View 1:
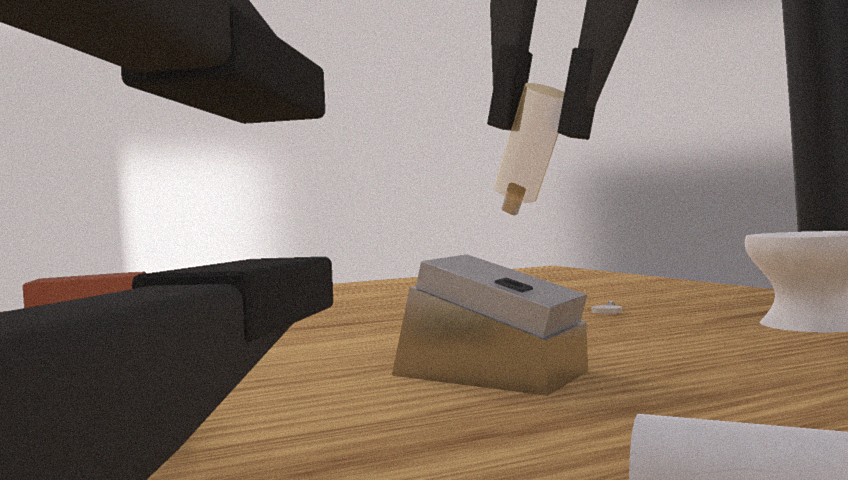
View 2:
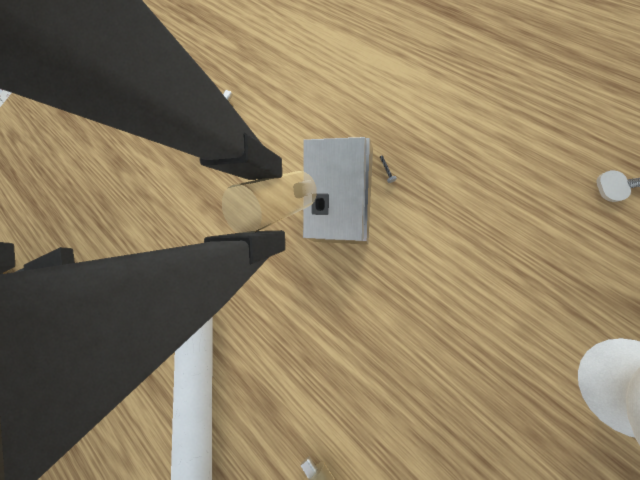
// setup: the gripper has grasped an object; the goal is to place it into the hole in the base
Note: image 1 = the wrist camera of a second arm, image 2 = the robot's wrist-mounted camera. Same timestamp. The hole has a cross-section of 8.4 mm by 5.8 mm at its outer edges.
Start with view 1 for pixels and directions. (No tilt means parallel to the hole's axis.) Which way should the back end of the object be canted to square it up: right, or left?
It should be canted left.

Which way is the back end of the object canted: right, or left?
It's canted right.

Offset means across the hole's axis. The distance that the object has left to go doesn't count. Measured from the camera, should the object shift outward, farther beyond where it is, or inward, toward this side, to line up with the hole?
Inward

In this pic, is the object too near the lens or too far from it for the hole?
Too far

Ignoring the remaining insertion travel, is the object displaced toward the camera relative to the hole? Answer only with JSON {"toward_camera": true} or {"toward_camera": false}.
{"toward_camera": false}

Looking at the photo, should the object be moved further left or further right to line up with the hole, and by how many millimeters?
Further right, 8.6 mm

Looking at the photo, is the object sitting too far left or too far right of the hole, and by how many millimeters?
Too far left, 8.6 mm

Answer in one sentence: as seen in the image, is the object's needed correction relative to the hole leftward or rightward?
Its needed correction is rightward.

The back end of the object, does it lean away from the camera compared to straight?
No

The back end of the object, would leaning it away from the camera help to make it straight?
Yes
